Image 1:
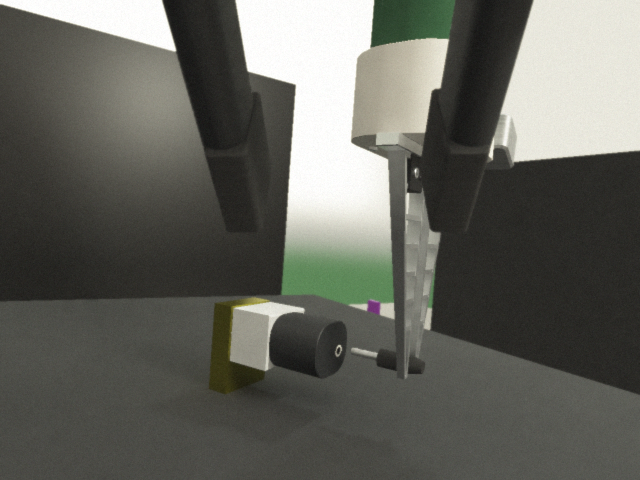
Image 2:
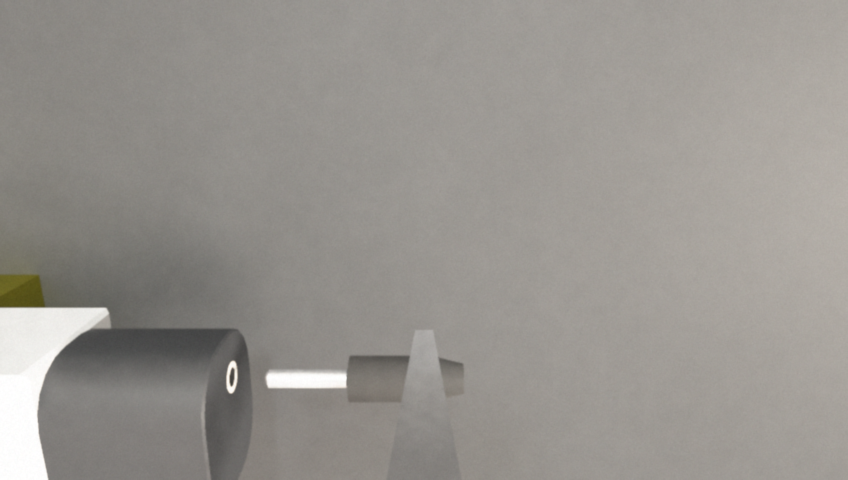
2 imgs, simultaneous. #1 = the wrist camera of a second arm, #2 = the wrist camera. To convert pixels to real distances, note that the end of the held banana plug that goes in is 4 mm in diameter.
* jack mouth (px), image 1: (338, 350)
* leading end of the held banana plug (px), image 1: (351, 350)
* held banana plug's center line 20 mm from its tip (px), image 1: (383, 358)
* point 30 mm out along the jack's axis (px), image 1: (386, 362)
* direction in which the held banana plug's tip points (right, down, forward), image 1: [-0.85, -0.08, 0.52]
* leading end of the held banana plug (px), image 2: (267, 378)
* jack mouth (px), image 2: (231, 377)
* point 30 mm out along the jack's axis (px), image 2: (368, 377)
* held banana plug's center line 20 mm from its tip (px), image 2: (359, 378)
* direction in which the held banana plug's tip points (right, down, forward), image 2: [-1.00, 0.00, 0.00]
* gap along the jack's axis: 8 mm
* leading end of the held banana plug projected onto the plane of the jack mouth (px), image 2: (229, 378)
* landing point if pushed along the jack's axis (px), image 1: (339, 348)
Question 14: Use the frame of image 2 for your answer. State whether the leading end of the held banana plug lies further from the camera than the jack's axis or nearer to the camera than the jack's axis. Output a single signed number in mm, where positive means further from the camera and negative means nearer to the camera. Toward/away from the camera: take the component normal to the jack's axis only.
-2
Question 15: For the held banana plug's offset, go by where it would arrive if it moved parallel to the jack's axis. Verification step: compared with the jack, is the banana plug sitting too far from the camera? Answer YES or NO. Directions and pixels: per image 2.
NO
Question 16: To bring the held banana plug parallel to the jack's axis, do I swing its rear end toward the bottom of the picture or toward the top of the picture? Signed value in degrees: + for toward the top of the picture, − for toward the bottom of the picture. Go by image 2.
0
